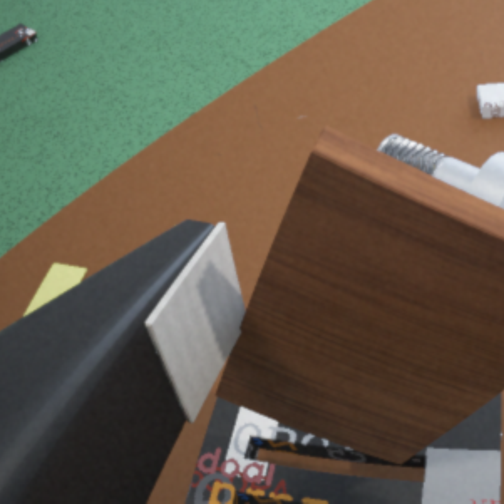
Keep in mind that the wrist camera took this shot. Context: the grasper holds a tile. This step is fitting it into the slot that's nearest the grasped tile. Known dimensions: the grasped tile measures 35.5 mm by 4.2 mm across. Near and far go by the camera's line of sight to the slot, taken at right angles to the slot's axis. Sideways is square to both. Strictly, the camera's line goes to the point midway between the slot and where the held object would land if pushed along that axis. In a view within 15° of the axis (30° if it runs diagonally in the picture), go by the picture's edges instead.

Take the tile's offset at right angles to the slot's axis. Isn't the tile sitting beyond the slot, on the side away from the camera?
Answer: Yes
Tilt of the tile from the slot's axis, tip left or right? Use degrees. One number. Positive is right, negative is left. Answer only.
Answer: -21
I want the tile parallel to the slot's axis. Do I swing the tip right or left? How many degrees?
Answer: Right, 21°
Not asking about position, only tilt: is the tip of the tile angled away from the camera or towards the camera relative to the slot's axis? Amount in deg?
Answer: Away, 20°
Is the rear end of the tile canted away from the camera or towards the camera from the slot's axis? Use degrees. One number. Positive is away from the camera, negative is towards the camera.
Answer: -20
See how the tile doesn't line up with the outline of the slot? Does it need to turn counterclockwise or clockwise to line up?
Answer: counterclockwise
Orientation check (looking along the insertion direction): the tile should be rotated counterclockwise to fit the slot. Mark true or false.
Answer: True
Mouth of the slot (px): (332, 459)
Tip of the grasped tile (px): (311, 423)
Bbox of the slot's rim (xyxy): [243, 435, 426, 481]
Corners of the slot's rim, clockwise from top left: (249, 435), (426, 456), (424, 481), (243, 458)
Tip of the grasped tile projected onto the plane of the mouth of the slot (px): (328, 454)
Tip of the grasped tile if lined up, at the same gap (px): (315, 429)
